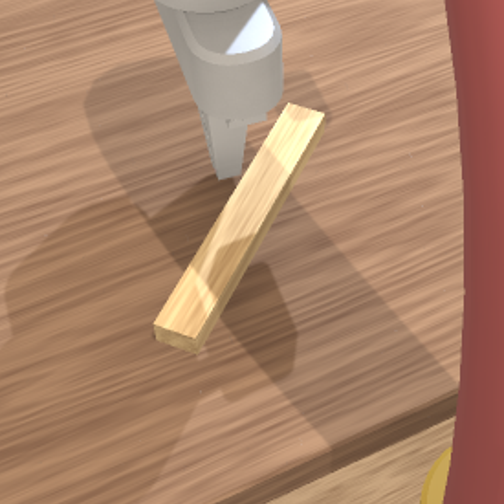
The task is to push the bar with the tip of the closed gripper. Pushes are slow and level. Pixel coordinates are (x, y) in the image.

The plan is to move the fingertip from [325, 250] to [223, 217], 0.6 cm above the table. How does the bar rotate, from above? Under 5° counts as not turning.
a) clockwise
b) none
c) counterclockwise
a
